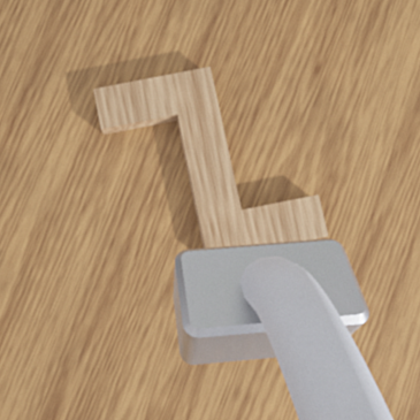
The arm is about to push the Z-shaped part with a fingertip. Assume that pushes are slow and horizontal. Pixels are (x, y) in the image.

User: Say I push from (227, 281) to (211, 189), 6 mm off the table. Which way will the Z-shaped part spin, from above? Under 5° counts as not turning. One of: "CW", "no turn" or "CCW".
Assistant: no turn

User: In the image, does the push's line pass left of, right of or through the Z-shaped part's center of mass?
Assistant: Through it

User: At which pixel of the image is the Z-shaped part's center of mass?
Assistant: (208, 163)

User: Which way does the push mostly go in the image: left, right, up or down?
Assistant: up
